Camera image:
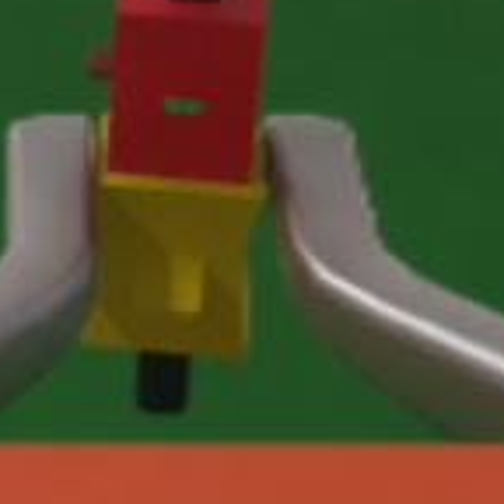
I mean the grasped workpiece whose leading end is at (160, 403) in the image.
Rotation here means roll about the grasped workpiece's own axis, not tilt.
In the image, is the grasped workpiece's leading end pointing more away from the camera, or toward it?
away
